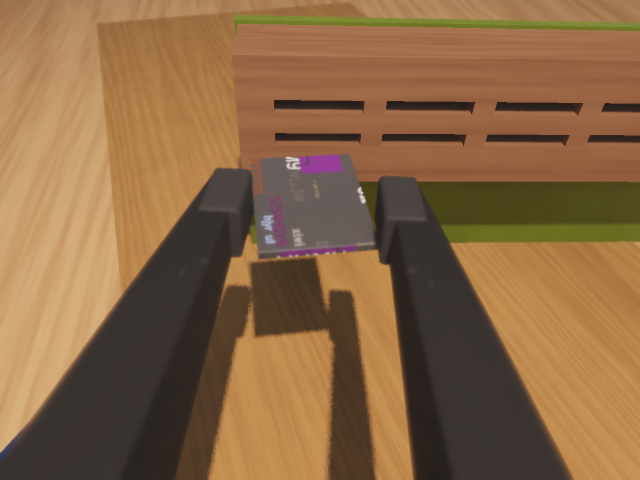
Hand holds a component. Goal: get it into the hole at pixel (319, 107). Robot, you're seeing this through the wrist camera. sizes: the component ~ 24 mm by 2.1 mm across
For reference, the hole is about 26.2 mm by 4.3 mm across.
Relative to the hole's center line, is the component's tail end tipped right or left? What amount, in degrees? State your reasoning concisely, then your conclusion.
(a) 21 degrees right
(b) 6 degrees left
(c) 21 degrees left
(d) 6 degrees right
Leading end at (300, 159)
30 mm back along its center line: (318, 244)
If it were straight, that would be at (302, 244)
The difference has a component of 15.3 px right
At about 5.04 px/mm, that's 15.3 / 5.04 = 3.0 mm
Its tail end leans asin(3.0 / 30) = 6° that way, so its leading end points left
Answer: d

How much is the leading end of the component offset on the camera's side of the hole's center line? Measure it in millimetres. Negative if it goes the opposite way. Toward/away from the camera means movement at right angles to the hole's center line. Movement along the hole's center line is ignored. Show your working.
Leading end at (300, 159), hole at (319, 107)
Gap along the axis ≈ 30.5 mm
Pushed straight in, it lands at (298, 100)
Its miss has a component of 8.4 px toward the camera
Scale that way ≈ 3.18 px/mm
Offset = 8.4 / 3.18 = 2.6 mm
Answer: 2.6

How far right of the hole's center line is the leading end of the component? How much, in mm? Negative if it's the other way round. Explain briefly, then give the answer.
Leading end at (300, 159), hole at (319, 107)
Gap along the axis ≈ 30.5 mm
Pushed straight in, it lands at (298, 100)
Its miss has a component of 20.3 px left
Scale that way ≈ 3.46 px/mm
Offset = 20.3 / 3.46 = 5.9 mm
Answer: -5.9

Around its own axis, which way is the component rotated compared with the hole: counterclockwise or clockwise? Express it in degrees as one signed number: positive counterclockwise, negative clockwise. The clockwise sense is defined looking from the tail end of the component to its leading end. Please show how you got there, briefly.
Across its leading end, its midline runs from (250, 162) to (348, 157)
Matched to the hole, that would run from (250, 162) to (348, 157)
So it's rolled about 0°
Answer: 0

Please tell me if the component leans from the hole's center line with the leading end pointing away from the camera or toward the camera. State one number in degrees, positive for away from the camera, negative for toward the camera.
-1

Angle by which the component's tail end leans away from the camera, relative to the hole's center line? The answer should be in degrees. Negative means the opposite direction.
1

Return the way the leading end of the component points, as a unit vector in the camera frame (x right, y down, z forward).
[-0.15, -0.68, 0.72]

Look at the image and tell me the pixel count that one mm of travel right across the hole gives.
3.4

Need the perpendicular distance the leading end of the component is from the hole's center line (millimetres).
6.4
